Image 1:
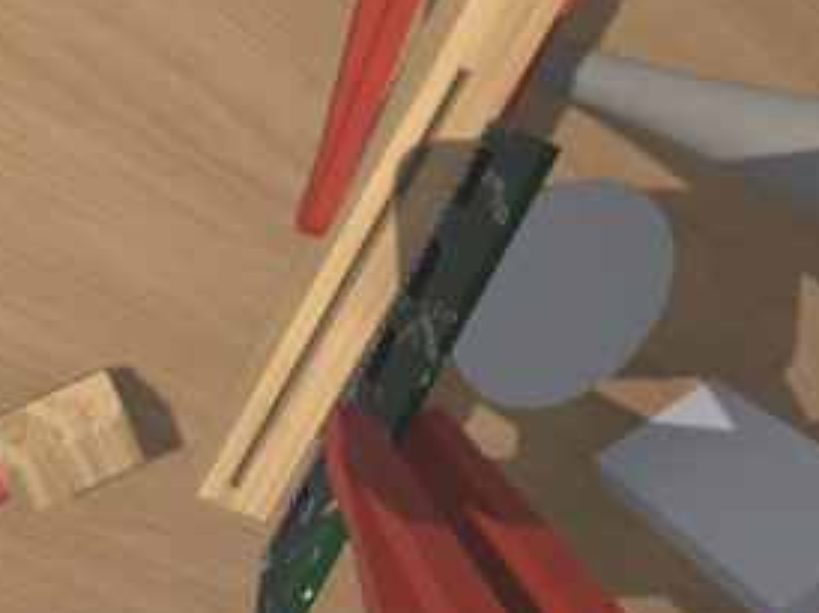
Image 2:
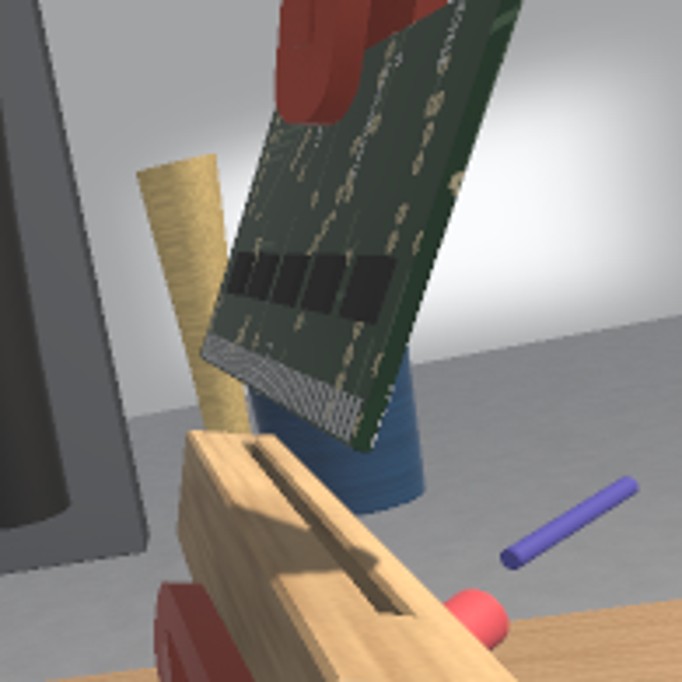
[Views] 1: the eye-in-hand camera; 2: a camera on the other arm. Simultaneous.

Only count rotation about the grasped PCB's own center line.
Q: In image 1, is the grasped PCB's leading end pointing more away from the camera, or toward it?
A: Away
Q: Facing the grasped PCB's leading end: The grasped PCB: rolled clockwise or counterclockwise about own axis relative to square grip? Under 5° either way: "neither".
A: Counterclockwise
